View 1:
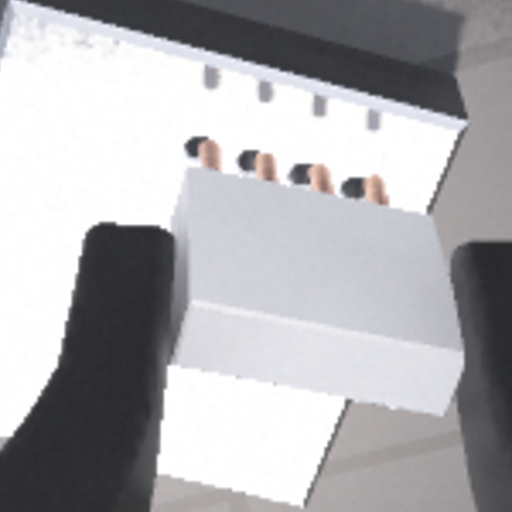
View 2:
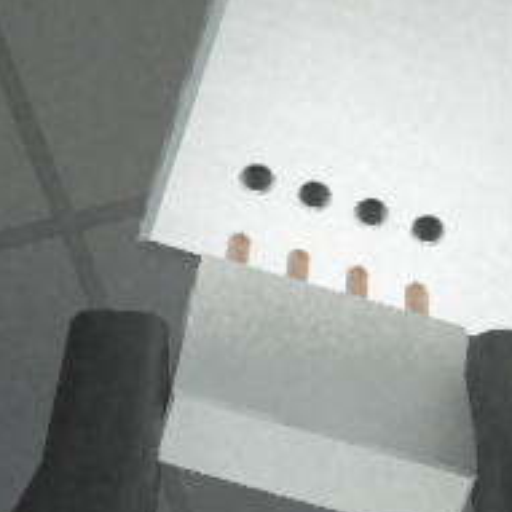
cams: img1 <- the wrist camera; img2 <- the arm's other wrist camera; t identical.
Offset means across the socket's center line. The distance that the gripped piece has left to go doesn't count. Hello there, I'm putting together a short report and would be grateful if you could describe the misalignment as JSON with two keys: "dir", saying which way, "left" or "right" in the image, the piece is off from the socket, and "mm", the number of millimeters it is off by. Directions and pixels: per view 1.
{"dir": "right", "mm": 1.4}
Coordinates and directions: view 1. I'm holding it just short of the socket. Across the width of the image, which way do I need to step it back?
To the left.
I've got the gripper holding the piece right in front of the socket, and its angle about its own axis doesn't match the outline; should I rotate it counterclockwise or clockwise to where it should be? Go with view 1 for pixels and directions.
Rotate it 2° clockwise.
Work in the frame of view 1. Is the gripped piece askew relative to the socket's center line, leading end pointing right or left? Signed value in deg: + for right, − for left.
-2
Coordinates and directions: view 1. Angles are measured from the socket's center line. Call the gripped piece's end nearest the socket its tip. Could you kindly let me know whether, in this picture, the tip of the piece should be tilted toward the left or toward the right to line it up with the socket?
The tip should be tilted toward the right.
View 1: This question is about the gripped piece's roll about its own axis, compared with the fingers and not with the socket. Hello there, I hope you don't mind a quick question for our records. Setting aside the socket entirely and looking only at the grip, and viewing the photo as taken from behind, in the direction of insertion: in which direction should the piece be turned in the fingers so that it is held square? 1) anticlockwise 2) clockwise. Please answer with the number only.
1
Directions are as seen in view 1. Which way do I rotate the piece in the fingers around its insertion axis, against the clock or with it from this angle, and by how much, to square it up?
Against the clock, 13°
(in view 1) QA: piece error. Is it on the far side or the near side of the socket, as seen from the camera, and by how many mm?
Near side, 3.1 mm
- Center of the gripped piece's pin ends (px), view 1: [292, 166]
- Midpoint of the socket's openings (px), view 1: [277, 169]
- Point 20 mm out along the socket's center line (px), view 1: [286, 298]
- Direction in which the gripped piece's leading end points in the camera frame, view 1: [-0.03, -0.43, 0.90]
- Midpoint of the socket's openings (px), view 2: [342, 205]
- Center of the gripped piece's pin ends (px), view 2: [327, 267]
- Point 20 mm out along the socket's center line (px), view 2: [343, 335]
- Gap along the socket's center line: 4.9 mm
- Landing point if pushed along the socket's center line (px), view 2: [328, 238]
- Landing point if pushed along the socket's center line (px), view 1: [290, 139]
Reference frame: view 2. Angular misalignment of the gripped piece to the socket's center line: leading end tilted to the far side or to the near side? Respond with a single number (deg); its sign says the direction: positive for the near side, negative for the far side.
-1
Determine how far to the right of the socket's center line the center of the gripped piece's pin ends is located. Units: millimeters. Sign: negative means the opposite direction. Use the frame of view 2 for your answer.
-1.2
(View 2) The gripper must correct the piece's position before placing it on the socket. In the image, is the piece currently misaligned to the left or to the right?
To the left
